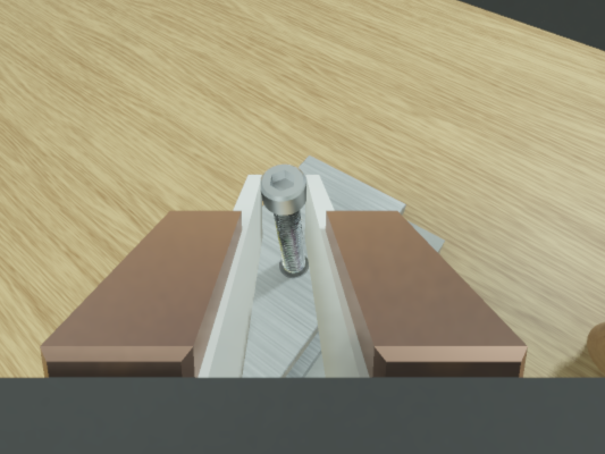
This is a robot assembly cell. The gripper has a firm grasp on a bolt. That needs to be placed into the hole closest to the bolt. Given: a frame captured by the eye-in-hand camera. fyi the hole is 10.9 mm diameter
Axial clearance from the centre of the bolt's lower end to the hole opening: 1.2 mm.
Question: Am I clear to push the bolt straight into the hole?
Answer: Yes. It's lined up and straight, so guide it straight in.
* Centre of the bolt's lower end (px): (293, 263)
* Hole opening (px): (294, 264)
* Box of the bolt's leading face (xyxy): [282, 253, 305, 273]
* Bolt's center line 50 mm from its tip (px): (284, 194)
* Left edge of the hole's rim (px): (281, 266)
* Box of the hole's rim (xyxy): [281, 253, 306, 276]
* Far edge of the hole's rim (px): (292, 253)
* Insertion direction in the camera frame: [0.07, 0.57, 0.82]
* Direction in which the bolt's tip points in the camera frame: [0.08, 0.56, 0.82]
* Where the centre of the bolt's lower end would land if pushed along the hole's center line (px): (294, 264)
